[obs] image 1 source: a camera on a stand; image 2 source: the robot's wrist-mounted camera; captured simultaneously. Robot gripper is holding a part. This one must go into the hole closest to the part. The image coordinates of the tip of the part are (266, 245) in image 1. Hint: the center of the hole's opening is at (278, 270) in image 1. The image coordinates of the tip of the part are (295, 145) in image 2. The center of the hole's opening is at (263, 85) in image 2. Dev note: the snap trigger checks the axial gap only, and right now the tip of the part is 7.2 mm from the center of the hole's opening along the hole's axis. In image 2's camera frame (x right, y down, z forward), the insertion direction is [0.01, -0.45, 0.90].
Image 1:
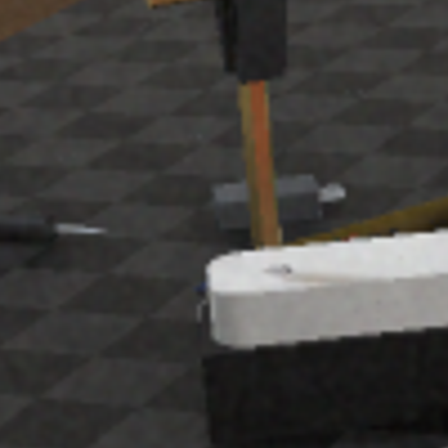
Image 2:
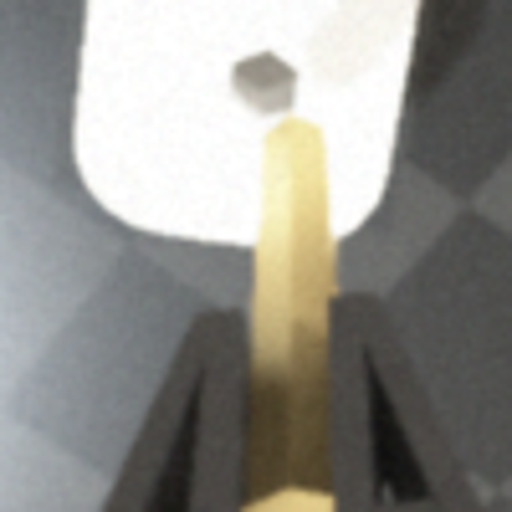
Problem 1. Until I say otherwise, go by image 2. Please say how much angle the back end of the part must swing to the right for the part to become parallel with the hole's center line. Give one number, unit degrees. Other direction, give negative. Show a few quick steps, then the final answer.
Leading end at (295, 145)
50 mm back along its center line: (297, 467)
If it were straight, that would be at (281, 469)
The difference has a component of 15.5 px to the right
At about 16.5 px/mm, that's 15.5 / 16.5 = 0.9 mm
Its back end leans asin(0.9 / 50) = 1° that way, so its leading end points to the left
So: -1
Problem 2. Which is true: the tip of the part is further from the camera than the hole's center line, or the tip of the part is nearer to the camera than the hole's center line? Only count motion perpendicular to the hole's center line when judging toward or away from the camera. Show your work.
Image 2: leading end at (295, 145), hole at (263, 85)
Image 1: leading end at (266, 245), hole at (278, 270)
Let g be the gap along the axis, d the offset away from image 2's camera, and s the offset to the right in image 2
s ≈ 3.1 mm
In image 2 it looks 4.7 mm out along the axis: 0.36 g + 0.93 d - 0.02 s = 4.7
In image 1 it looks 5.7 mm out along the axis: 0.94 g - 0.03 d - 0.33 s = 5.7
Solving: g = 7.2 mm, d = 2.3 mm
So: Further
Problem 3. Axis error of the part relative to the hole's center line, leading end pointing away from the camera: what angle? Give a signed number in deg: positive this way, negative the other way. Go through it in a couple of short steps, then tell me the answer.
Leading end at (295, 145)
50 mm back along its center line: (297, 467)
If it were straight, that would be at (281, 469)
The difference has a component of 3.1 px nearer to the camera
At about 13.96 px/mm, that's 3.1 / 13.96 = 0.2 mm
Its back end leans asin(0.2 / 50) = 0° that way
So: 0
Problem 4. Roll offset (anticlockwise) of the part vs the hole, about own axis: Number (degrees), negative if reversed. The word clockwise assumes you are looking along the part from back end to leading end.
17
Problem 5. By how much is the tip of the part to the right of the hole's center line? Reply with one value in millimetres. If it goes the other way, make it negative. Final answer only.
3.1
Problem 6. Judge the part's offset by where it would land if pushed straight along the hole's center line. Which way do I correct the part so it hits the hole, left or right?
left
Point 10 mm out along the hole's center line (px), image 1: (274, 227)
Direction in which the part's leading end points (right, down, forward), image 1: [0.06, 0.96, 0.26]
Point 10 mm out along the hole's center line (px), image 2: (259, 129)
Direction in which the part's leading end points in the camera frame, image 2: [-0.01, -0.44, 0.90]
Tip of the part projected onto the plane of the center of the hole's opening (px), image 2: (297, 112)
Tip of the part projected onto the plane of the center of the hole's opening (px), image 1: (269, 276)
